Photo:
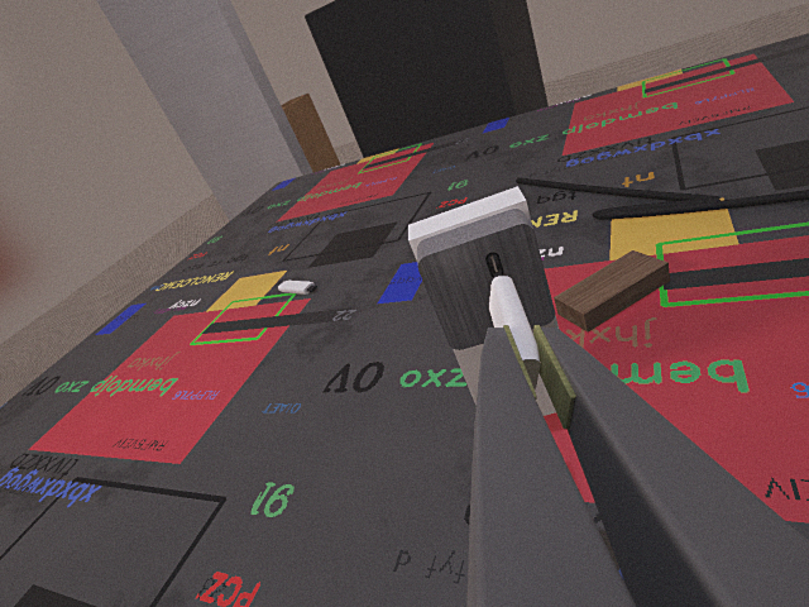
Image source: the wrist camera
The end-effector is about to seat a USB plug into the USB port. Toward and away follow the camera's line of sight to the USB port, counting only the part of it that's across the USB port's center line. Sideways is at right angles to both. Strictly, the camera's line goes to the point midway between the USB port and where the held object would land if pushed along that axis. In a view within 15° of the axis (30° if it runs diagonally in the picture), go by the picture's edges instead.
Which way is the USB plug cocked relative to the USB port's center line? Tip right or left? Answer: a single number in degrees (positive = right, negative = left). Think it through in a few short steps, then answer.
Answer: Tip at [496, 283]
30 mm back along its center line: [514, 335]
If it were straight, that would be at [514, 335]
The difference has a component of 0.0 px left
At about 3.61 px/mm, that's 0.0 / 3.61 = 0.0 mm
Its rear end leans asin(0.0 / 30) = 0° that way
So: 0
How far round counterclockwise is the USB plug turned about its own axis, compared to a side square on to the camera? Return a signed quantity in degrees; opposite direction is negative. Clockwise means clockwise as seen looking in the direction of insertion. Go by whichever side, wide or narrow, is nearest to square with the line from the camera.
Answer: -21
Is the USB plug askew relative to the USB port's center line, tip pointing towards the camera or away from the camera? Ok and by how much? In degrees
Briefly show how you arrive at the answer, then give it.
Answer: Tip at [496, 283]
30 mm back along its center line: [514, 335]
If it were straight, that would be at [514, 335]
The difference has a component of 0.0 px away from the camera
At about 2.84 px/mm, that's 0.0 / 2.84 = 0.0 mm
Its rear end leans asin(0.0 / 30) = 0° that way
So: 0 degrees
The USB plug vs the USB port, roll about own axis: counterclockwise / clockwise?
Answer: clockwise
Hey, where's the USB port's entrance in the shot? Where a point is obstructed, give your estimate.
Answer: [494, 265]
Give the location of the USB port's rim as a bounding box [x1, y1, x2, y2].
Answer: [487, 254, 501, 276]
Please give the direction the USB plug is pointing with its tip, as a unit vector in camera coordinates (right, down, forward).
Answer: [0.00, -0.53, 0.85]
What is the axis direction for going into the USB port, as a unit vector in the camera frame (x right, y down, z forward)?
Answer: [0.00, -0.53, 0.85]
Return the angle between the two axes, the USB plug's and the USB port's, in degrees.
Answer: 0
